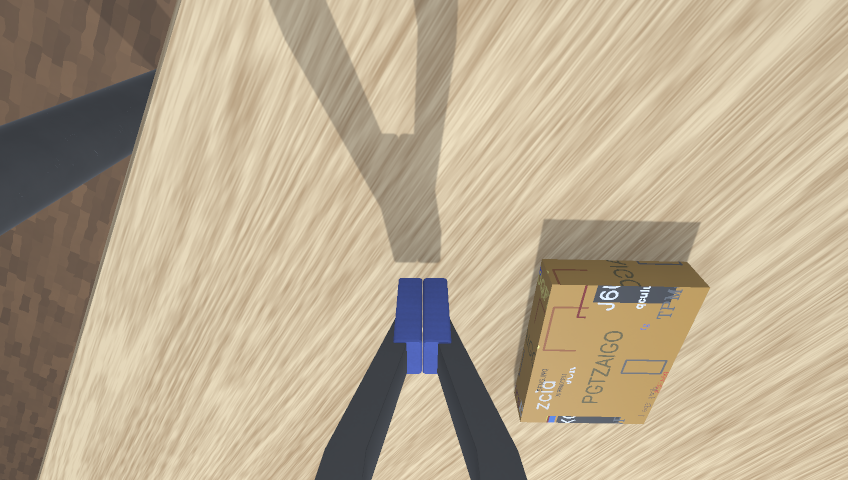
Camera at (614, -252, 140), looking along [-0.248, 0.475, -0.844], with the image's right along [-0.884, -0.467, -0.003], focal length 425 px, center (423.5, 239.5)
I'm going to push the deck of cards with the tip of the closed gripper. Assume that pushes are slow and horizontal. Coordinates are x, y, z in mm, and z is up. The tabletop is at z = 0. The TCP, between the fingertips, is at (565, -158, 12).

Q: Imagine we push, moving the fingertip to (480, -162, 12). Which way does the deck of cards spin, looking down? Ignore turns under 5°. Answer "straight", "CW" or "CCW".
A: straight

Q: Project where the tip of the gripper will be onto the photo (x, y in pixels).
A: (601, 359)

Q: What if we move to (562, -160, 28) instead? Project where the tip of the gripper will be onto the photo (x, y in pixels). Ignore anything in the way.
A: (432, 322)

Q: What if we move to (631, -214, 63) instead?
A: (246, 136)

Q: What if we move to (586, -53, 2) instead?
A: (290, 405)

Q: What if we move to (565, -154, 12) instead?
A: (417, 301)

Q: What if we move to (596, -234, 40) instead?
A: (458, 95)

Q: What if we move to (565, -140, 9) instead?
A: (402, 317)
